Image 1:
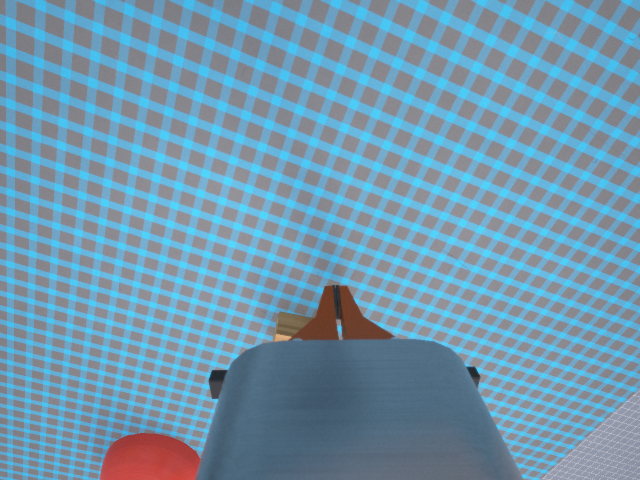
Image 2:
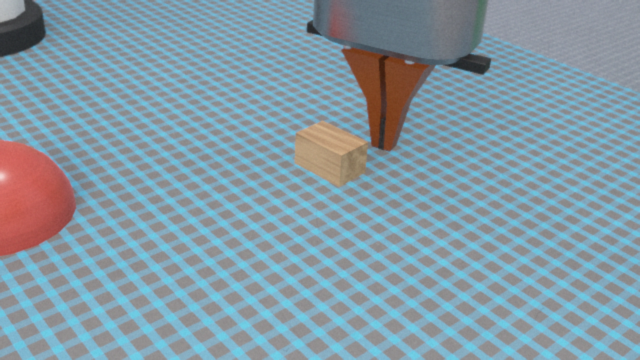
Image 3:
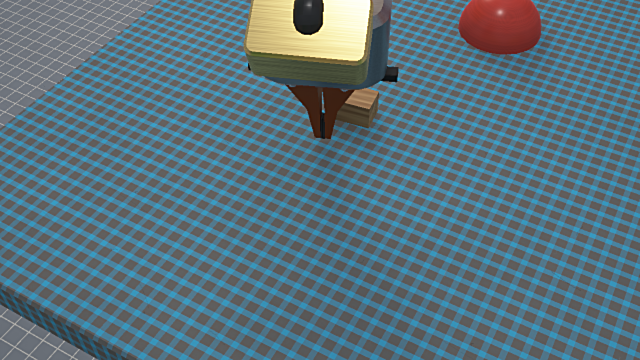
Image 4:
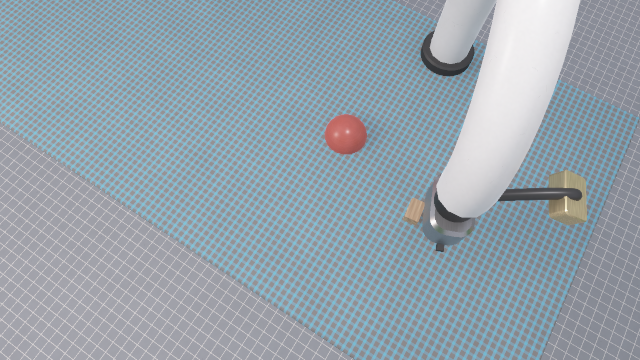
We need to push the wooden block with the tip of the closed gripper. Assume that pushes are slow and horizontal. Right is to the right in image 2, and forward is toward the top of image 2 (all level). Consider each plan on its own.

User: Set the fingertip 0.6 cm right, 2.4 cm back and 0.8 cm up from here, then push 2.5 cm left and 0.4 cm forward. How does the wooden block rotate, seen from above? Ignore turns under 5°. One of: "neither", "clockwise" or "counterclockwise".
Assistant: neither

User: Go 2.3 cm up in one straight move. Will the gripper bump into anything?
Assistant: No.
